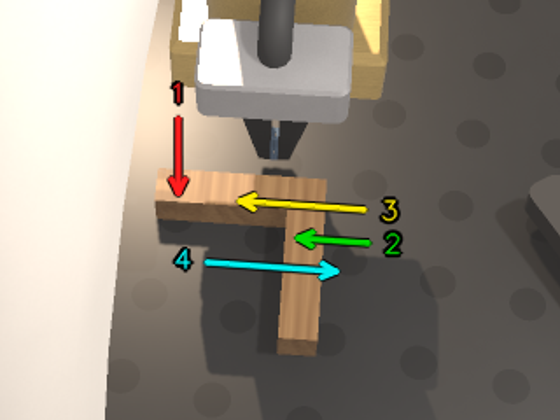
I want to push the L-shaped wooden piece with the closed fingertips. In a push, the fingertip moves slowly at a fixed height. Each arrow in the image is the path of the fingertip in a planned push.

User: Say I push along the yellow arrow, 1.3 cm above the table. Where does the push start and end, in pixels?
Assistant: From [364, 209] to [240, 201]

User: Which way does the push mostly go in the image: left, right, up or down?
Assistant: left

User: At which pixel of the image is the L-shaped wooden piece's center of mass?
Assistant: [267, 236]

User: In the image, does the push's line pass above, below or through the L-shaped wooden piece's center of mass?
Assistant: Above it

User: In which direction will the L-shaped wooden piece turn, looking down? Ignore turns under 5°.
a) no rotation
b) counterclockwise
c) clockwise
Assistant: b
